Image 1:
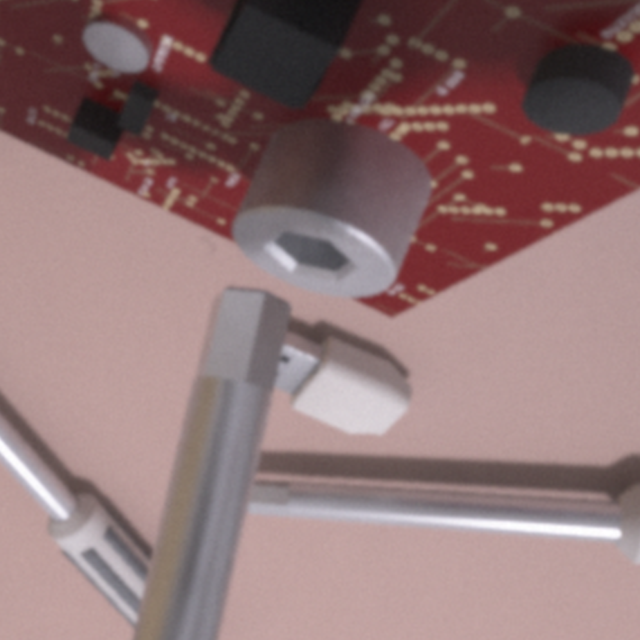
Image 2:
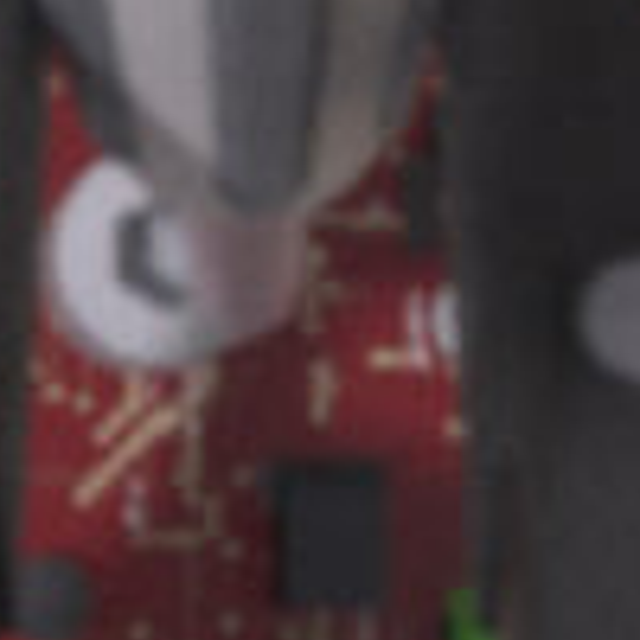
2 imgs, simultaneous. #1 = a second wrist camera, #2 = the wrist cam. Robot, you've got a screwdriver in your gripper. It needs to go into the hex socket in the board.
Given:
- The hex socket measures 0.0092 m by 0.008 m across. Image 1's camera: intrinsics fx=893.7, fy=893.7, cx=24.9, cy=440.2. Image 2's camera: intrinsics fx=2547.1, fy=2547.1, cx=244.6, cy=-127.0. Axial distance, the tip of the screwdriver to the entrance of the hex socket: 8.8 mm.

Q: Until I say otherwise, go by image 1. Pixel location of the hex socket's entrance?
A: (309, 256)

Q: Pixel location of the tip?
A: (253, 297)

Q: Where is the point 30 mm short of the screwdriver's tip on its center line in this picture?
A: (190, 572)

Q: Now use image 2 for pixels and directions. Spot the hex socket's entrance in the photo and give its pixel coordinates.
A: (168, 251)

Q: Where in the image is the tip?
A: (243, 290)

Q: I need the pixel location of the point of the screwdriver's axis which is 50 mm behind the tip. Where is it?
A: (242, 171)

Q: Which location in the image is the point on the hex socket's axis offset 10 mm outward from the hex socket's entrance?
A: (188, 236)

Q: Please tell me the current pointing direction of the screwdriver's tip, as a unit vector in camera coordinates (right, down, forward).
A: [0.00, 0.30, 0.95]

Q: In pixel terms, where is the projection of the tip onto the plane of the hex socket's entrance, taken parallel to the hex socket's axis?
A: (223, 301)

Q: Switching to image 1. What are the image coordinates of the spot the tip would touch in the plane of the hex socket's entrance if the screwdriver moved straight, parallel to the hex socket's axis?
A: (284, 226)

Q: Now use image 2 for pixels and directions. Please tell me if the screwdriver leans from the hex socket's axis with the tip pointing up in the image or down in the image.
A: Down

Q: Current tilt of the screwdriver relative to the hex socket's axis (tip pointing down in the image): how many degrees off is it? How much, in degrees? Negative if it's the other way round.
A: 2

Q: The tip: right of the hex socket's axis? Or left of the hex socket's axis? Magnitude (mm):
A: Right, 4.7 mm

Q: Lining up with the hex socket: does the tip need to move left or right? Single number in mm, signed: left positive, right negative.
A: 4.7

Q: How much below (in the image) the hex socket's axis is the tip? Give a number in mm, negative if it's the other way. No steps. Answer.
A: 4.1

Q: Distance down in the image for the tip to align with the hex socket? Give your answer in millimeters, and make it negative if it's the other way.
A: -4.1

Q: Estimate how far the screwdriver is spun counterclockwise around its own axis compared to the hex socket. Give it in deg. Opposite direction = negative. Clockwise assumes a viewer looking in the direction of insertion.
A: 0

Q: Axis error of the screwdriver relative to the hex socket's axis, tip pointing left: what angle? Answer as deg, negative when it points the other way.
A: -11
